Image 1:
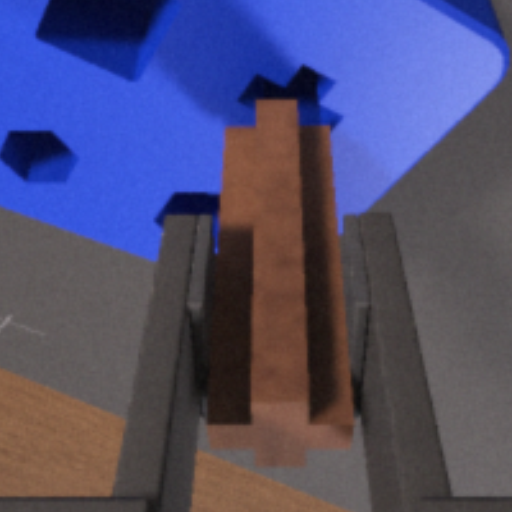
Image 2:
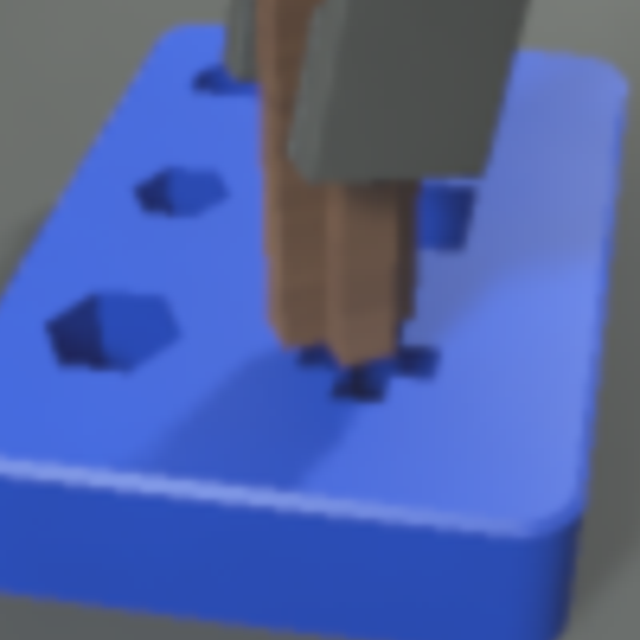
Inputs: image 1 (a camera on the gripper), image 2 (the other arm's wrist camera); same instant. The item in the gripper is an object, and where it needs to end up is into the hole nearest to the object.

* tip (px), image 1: [277, 140]
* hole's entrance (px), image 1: [290, 109]
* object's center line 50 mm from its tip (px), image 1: [279, 400]
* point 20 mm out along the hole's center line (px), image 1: [293, 190]
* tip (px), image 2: [341, 319]
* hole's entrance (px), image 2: [368, 357]
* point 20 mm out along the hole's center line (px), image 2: [370, 227]
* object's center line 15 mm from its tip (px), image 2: [341, 221]
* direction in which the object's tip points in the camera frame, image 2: [-0.06, 0.72, 0.70]
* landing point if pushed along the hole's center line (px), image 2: [341, 351]
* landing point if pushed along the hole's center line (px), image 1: [277, 121]
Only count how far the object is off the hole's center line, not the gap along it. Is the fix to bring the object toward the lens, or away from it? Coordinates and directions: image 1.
Toward the lens, 3 mm.
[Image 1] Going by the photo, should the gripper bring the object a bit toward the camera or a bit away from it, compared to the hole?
A bit toward the camera, 3 mm.
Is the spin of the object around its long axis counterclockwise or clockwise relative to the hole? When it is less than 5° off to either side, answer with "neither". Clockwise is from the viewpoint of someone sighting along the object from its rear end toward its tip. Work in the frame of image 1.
counterclockwise
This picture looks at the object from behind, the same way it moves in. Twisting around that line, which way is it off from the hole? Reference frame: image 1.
Counterclockwise.
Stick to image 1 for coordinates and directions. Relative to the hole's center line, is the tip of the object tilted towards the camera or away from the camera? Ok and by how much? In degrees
0°
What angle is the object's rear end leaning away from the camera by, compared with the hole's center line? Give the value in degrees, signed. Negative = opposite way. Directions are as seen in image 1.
0
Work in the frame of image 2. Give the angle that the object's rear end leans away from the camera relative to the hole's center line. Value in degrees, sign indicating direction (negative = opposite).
0
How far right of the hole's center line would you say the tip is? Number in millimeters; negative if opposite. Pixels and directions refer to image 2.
-4
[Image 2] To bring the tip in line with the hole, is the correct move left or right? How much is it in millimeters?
right, 4 mm
